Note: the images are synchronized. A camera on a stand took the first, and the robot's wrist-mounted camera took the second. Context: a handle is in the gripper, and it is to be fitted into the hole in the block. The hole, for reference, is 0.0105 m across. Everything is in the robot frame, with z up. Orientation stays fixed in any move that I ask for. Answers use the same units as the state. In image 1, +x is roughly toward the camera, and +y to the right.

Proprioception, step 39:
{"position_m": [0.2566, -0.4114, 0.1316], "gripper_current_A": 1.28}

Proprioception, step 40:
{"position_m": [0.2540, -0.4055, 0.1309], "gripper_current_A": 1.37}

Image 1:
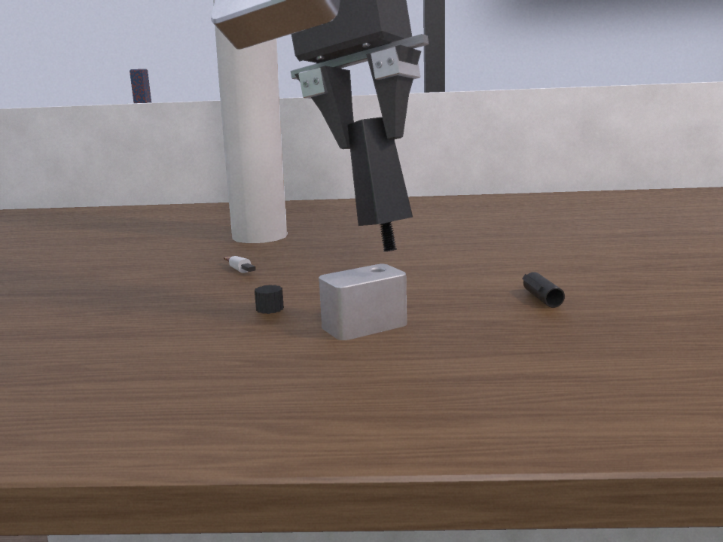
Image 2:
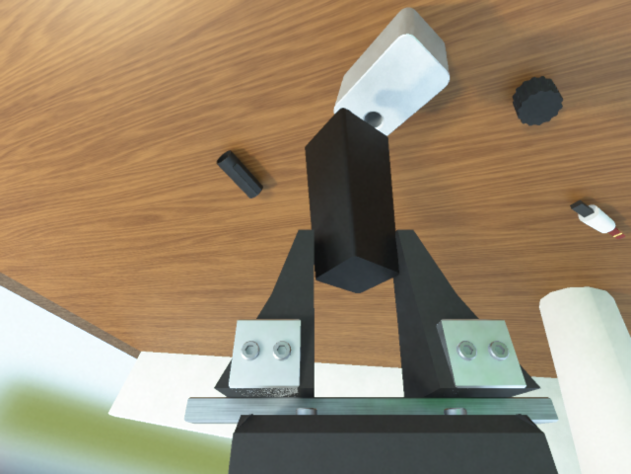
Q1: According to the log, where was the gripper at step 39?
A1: [0.2566, -0.4114, 0.1316]
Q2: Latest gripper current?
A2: 1.37 A
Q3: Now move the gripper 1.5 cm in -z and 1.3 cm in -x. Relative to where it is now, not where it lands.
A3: [-0.0130, 0.0000, -0.0150]
